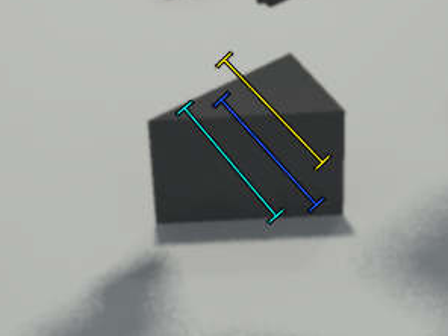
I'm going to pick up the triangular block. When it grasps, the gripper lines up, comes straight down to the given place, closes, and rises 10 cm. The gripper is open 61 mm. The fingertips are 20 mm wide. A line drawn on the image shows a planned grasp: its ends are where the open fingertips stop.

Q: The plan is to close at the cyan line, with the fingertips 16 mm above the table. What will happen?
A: It's held firmly, and lifts cleanly.
